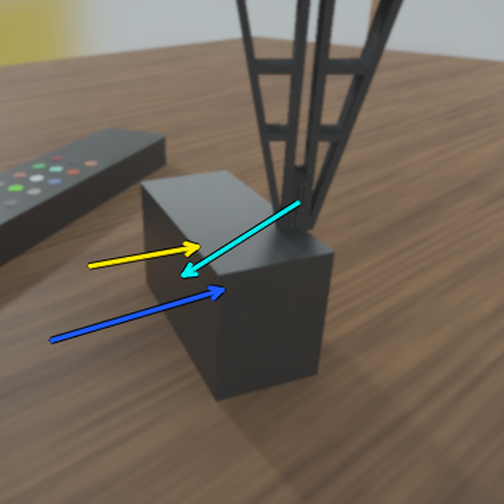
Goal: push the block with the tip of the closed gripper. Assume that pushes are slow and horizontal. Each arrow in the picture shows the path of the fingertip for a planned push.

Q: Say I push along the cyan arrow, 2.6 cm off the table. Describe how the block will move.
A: It slides, and turns counterclockwise by about 50° (seen from above).
